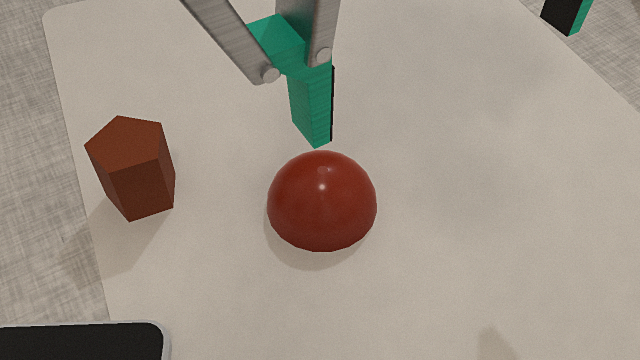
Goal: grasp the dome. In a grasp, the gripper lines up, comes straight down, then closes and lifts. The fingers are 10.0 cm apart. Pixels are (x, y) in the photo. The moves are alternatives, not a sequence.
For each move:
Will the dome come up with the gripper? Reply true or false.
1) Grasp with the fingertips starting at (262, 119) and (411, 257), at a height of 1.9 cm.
false
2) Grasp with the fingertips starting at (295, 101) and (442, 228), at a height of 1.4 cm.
false
